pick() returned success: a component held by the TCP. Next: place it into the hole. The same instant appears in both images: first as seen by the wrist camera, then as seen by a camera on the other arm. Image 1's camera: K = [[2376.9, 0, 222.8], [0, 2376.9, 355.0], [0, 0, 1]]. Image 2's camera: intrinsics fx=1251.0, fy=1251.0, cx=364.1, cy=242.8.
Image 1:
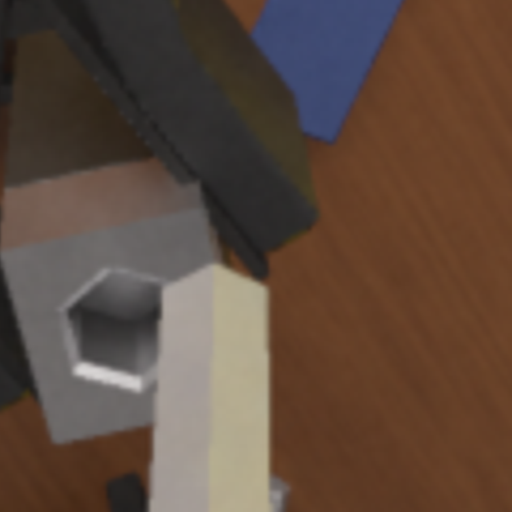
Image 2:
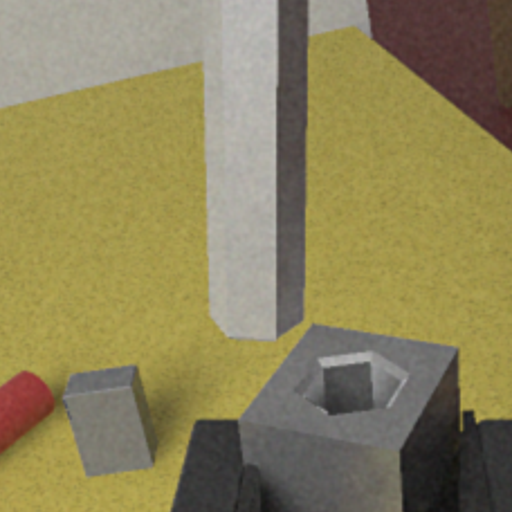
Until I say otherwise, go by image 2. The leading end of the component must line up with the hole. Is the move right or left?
Right
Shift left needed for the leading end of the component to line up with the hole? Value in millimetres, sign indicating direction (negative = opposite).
-7.2
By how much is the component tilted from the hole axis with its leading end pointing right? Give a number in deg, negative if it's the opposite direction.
-5
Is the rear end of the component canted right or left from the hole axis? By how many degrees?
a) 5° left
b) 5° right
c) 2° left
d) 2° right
b
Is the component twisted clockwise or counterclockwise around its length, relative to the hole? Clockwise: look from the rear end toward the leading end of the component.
Clockwise
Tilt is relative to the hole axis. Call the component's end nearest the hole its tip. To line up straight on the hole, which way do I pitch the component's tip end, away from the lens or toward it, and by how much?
Away from the lens, 2°
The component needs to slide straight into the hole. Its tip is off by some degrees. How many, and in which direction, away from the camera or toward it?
2 degrees, toward the camera.
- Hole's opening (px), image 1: [125, 328]
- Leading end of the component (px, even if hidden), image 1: [215, 310]
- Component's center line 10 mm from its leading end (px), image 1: [213, 396]
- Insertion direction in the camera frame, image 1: [-0.05, -0.46, 0.89]
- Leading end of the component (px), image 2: [257, 322]
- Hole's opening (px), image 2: [352, 382]
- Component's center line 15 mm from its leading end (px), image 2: [256, 145]
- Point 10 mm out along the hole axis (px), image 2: [344, 276]
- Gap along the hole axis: 6.5 mm
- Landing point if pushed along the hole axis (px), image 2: [264, 390]
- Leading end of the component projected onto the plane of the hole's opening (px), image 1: [211, 267]
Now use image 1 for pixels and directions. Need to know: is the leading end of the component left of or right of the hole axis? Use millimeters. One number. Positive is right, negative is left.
5.8
